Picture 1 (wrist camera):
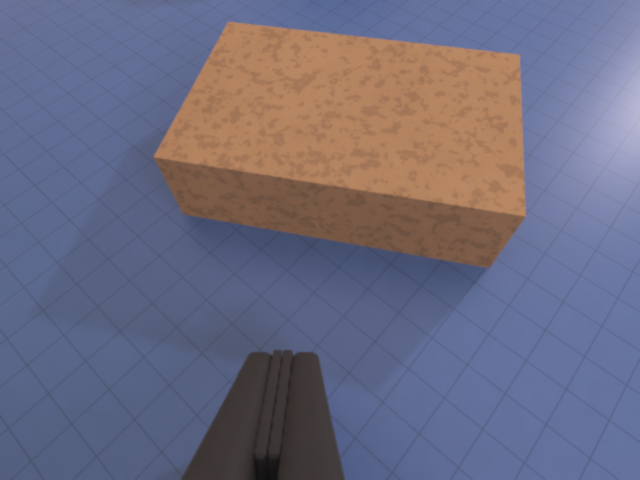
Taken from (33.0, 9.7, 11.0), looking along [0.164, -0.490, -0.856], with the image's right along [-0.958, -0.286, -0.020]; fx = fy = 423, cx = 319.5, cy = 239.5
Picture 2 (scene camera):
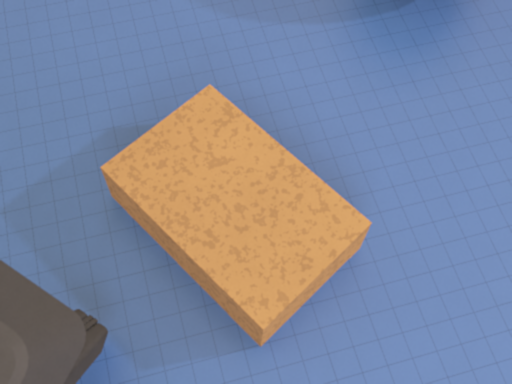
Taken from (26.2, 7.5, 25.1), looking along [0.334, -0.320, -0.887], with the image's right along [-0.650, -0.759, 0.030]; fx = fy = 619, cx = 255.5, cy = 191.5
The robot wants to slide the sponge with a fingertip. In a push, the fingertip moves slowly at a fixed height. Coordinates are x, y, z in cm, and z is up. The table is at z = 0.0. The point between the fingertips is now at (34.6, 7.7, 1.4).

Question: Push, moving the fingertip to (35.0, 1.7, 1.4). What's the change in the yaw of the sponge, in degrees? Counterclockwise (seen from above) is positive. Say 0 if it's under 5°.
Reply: 0
